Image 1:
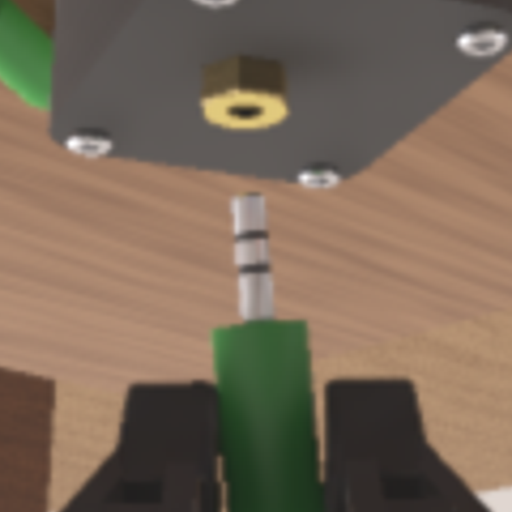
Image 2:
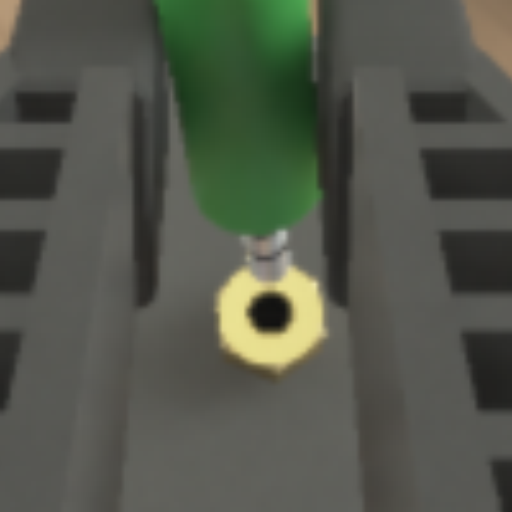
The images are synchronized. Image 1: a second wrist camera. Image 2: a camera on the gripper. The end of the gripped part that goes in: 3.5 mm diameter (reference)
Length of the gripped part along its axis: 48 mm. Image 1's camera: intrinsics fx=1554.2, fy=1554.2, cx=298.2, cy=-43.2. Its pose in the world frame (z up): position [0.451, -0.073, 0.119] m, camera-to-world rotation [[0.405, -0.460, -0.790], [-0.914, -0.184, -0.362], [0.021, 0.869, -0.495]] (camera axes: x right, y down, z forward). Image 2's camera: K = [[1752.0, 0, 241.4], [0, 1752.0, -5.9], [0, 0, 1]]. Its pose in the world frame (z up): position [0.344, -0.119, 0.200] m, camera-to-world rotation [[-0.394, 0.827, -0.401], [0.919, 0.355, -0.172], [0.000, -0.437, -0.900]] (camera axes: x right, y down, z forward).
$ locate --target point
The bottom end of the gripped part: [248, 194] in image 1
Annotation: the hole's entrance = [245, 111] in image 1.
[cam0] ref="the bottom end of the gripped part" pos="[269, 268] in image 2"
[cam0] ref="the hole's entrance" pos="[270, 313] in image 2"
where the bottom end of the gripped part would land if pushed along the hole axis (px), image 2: [267, 300]

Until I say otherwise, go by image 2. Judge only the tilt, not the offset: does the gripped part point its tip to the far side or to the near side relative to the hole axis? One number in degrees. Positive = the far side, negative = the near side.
-13

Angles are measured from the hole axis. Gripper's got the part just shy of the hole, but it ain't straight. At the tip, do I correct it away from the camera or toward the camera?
Away
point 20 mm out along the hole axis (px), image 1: [245, 285]
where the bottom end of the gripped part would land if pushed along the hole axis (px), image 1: [247, 115]
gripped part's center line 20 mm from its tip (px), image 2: [251, 135]
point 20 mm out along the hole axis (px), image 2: [274, 243]

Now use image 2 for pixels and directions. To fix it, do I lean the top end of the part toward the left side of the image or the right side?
Right side
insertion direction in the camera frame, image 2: [0.00, 0.44, 0.90]

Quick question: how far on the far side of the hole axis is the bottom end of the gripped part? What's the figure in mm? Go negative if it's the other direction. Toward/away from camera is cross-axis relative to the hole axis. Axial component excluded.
+1.2

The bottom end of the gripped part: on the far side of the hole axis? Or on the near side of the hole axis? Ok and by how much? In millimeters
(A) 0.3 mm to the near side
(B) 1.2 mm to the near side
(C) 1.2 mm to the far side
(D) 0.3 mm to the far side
C
